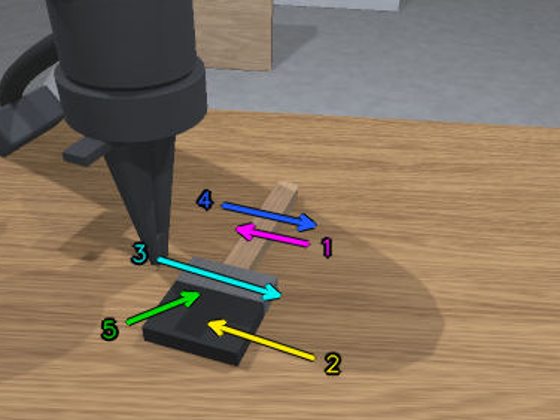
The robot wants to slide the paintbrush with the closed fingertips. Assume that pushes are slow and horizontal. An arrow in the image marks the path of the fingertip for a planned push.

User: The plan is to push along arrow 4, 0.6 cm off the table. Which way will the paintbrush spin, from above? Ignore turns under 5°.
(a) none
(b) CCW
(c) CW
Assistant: c
